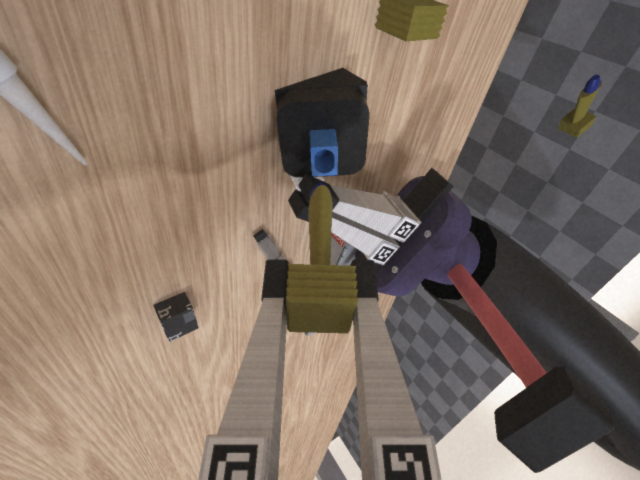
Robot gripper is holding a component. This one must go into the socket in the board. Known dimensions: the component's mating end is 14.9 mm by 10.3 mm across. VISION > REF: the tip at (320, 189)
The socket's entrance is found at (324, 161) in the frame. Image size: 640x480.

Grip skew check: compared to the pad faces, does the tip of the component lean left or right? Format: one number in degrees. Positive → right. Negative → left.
0

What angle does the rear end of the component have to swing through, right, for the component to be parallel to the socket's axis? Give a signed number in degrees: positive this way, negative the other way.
3

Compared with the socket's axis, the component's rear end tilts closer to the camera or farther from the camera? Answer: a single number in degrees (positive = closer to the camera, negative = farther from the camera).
-1

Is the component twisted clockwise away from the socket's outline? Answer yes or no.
Yes

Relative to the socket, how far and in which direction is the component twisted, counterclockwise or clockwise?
It's twisted 5° clockwise.

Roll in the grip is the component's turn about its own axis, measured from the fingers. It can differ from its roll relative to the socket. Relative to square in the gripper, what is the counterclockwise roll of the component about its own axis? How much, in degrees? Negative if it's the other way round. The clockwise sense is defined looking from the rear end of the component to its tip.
-3

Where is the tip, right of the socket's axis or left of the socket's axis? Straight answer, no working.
left

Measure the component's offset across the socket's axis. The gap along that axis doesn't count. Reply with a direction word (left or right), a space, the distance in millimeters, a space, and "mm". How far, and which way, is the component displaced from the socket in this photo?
left 3.5 mm

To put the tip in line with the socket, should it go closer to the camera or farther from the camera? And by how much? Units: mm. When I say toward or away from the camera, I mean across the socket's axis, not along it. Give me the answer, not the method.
closer, 4.5 mm

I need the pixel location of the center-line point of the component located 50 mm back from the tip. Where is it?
(320, 272)

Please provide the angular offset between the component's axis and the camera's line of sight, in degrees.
42°

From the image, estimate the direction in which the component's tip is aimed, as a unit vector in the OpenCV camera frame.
[0.00, -0.77, 0.64]

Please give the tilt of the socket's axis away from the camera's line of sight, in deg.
37°

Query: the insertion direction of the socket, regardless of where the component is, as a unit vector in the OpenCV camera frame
[-0.05, -0.75, 0.65]

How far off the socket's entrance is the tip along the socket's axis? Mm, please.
16.4 mm

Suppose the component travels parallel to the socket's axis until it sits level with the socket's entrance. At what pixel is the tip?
(318, 169)
